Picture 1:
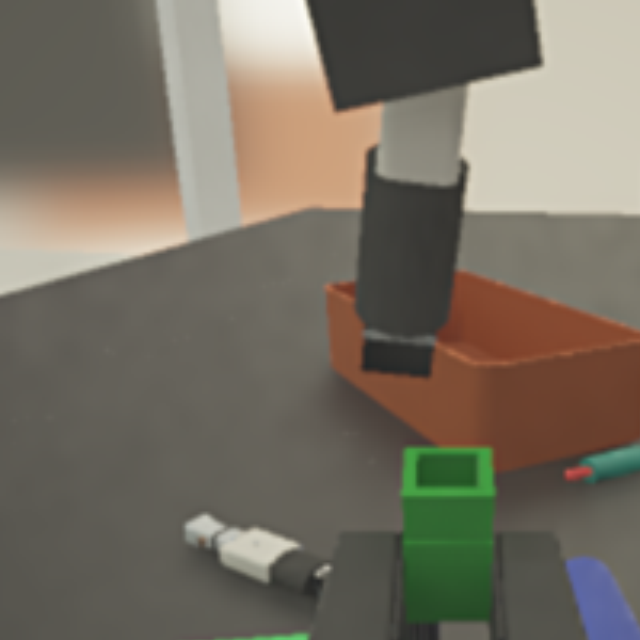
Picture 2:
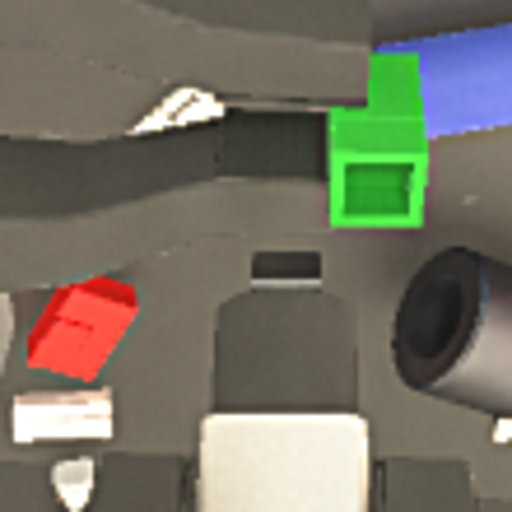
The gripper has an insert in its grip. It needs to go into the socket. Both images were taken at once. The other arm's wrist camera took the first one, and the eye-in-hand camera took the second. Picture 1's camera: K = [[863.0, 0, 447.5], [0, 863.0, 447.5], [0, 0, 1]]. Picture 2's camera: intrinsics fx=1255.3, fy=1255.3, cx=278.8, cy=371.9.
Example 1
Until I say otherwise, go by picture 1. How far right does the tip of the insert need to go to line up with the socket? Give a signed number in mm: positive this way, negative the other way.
6

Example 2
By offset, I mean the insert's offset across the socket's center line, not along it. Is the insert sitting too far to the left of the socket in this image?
Yes

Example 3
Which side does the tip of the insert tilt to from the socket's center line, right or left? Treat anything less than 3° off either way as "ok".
left

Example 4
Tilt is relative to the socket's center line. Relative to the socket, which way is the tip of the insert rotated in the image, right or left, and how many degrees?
Left, 7 degrees

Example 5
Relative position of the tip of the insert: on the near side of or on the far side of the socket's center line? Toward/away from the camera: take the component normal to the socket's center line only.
near side
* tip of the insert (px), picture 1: (396, 360)
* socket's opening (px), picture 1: (448, 470)
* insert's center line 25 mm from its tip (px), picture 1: (419, 140)
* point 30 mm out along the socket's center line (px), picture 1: (448, 269)
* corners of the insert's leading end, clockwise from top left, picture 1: (364, 342), (430, 349), (430, 379), (360, 372)
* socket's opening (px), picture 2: (377, 190)
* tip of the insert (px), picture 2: (286, 272)
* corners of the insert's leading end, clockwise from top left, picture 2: (252, 250), (320, 251), (319, 294), (254, 293)
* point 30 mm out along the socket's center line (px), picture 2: (387, 348)
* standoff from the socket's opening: 23 mm
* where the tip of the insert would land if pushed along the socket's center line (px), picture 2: (288, 153)
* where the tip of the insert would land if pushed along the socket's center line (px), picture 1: (402, 521)
